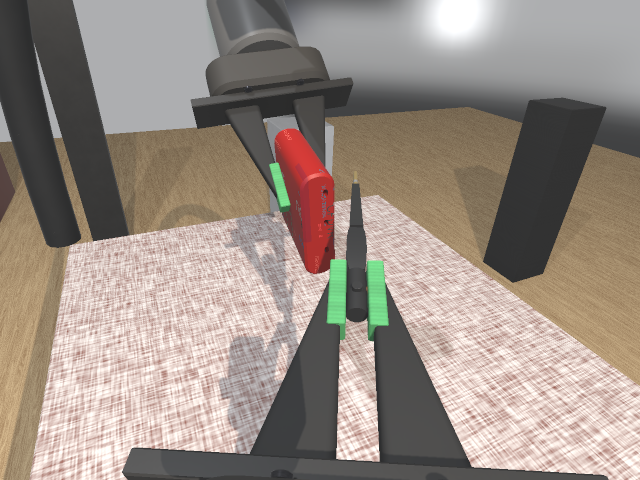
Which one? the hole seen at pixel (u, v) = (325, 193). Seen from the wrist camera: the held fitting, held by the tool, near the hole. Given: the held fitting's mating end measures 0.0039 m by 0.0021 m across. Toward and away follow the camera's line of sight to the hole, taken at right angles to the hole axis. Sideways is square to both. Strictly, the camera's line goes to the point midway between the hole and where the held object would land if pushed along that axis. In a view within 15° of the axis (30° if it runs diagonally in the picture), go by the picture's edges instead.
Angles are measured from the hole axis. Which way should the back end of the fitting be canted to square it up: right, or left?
It should be canted right.
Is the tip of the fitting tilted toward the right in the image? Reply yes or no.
yes
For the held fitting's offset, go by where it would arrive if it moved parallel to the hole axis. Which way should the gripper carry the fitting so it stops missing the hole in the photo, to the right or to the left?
It should carry it to the left.
